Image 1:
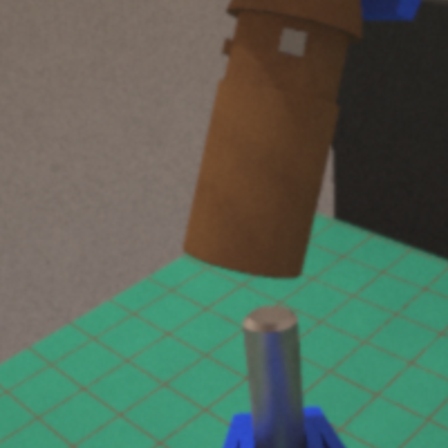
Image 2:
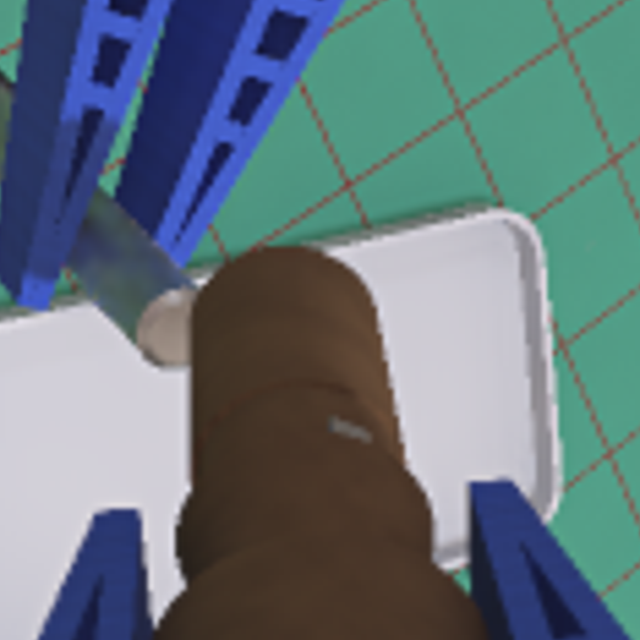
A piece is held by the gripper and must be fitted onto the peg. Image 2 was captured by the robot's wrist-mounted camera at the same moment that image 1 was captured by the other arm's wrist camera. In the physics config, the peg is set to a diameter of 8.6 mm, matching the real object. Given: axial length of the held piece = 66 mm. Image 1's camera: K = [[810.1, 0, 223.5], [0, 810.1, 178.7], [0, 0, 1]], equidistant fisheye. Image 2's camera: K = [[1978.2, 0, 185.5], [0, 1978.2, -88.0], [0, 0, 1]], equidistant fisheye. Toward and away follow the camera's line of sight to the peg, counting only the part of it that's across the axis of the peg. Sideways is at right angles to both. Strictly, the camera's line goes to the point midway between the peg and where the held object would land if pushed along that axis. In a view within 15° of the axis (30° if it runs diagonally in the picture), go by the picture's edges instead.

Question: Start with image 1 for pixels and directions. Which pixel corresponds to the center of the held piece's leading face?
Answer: (241, 262)
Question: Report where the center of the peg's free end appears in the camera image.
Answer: (269, 314)
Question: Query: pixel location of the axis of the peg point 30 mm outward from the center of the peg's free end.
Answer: (253, 122)
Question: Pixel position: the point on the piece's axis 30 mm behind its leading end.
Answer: (287, 54)
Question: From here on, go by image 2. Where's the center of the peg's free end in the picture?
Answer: (182, 333)
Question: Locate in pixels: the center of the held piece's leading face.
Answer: (283, 328)
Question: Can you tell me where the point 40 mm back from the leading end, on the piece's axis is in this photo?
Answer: (309, 586)
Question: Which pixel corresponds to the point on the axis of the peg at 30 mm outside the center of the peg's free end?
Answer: (313, 473)
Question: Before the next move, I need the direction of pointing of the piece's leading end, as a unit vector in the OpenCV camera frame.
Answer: [0.00, -0.28, 0.96]
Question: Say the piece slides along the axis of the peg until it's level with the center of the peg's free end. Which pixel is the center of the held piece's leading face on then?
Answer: (235, 283)
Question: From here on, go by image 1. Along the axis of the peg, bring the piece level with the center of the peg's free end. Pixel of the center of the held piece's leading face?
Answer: (248, 333)
